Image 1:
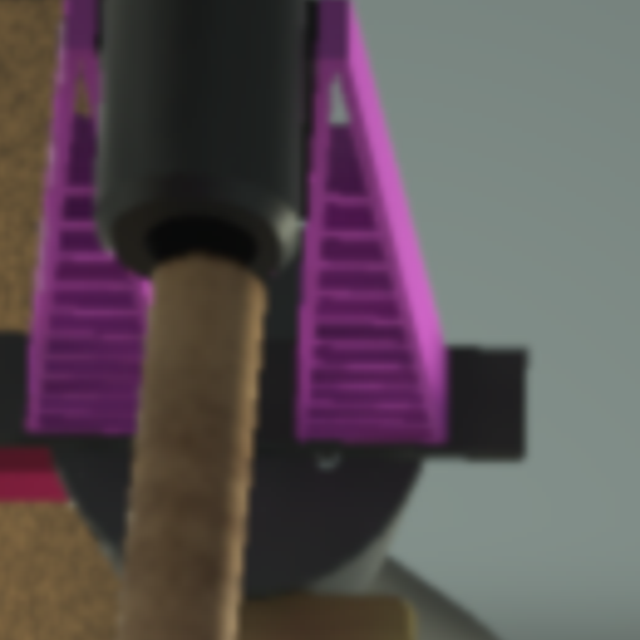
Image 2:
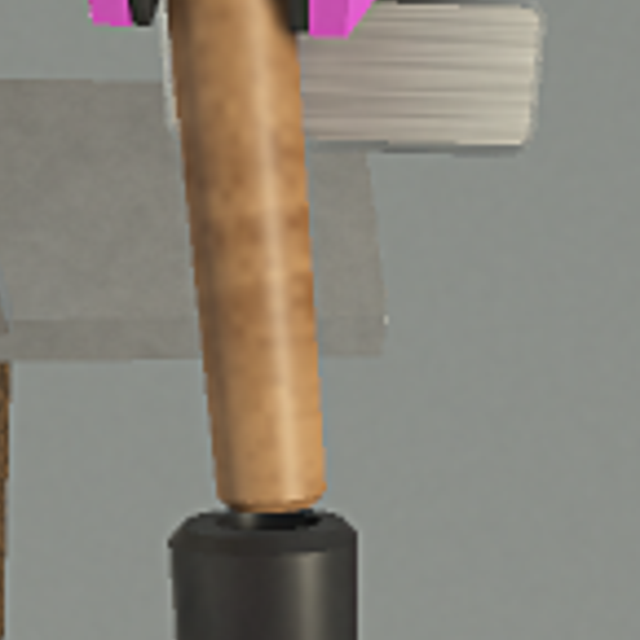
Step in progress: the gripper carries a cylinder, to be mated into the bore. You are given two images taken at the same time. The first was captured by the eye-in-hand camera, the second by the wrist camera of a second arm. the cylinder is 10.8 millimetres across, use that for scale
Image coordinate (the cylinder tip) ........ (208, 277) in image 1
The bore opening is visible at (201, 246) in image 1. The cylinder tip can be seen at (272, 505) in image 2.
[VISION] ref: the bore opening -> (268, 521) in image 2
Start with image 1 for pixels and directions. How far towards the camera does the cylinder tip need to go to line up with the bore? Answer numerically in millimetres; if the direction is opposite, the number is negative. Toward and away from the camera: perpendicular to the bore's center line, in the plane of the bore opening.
+2.1
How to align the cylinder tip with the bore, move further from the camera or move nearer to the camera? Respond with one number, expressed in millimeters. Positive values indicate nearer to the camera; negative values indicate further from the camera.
+2.1
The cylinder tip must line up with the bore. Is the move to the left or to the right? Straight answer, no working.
Left
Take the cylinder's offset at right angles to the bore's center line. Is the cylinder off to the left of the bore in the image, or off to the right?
It's off to the right.
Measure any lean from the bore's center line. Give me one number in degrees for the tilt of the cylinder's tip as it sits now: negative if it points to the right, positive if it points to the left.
-3°
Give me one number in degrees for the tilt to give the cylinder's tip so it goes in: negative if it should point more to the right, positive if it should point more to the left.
+3°
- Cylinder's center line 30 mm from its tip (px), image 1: (181, 579)
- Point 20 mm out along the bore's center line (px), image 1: (193, 449)
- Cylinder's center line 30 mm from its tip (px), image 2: (244, 164)
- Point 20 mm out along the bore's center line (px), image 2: (260, 309)
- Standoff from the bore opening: 1.9 mm
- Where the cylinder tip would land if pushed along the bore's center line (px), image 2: (273, 524)
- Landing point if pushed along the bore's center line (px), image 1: (209, 258)
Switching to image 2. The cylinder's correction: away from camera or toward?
Away from the camera.
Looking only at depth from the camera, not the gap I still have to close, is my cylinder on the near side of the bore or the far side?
It's on the near side.
